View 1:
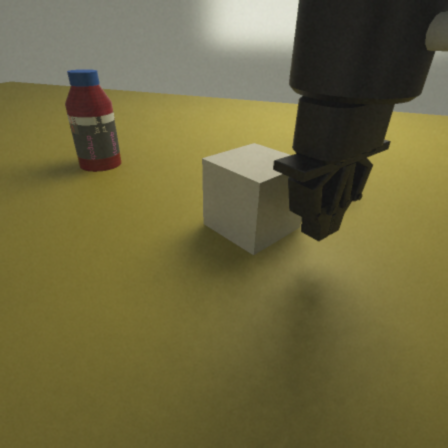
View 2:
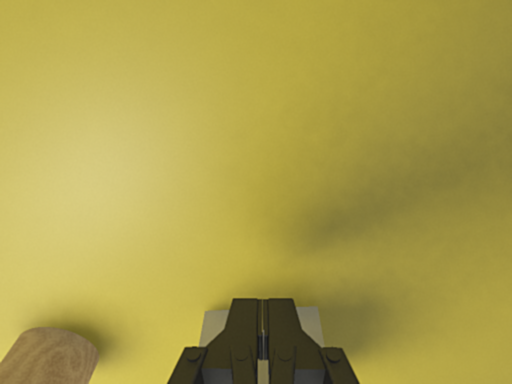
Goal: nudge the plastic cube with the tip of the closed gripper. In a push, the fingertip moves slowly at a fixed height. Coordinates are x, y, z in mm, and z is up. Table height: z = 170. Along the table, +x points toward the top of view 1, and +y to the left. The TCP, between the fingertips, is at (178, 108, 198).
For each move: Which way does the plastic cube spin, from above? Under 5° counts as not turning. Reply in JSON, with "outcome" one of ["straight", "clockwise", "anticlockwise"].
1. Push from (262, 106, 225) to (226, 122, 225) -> {"outcome": "clockwise"}
